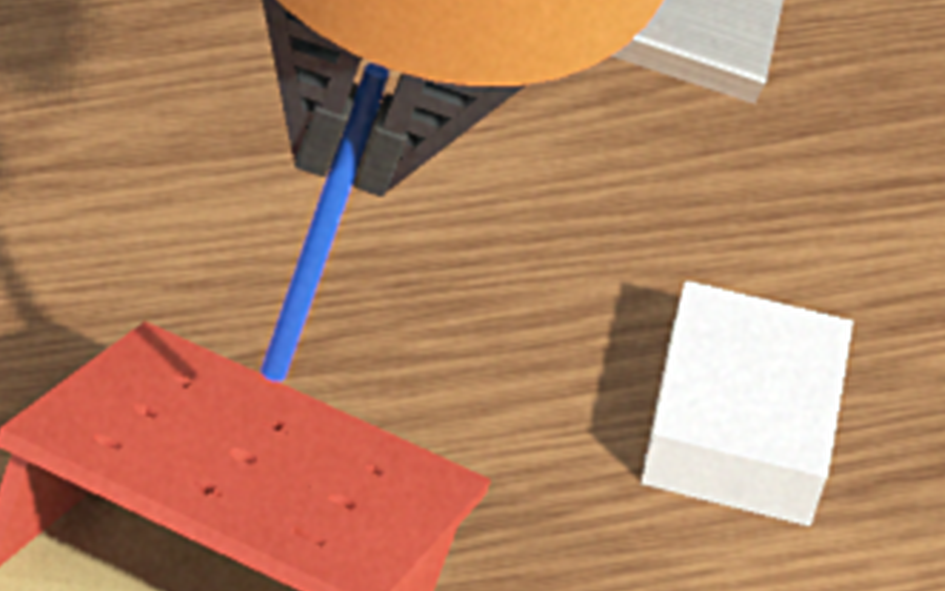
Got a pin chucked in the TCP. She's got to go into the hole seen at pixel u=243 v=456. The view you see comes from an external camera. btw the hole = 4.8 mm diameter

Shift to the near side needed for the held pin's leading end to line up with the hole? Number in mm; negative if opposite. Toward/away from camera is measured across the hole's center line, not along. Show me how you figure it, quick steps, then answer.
Tip at (272, 373), hole at (243, 456)
Gap along the axis ≈ 12.2 mm
Pushed straight in, it lands at (250, 438)
Its miss has a component of 18.3 px to the far side
Scale that way ≈ 2.48 px/mm
Offset = 18.3 / 2.48 = 7.4 mm
Final answer: 7.4
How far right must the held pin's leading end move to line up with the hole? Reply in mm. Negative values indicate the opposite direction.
-0.1
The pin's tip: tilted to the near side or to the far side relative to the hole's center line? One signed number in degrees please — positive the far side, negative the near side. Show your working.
If it were straight, the pin would be seen about 68° from end-on
It's seen about 56° from end-on
Its back end leans 68 - 56 = 12° to the near side, so its tip points to the far side
Final answer: 12
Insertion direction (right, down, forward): [-0.28, 0.91, 0.30]
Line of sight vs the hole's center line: 66°
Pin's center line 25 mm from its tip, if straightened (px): (320, 236)
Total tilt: 12°
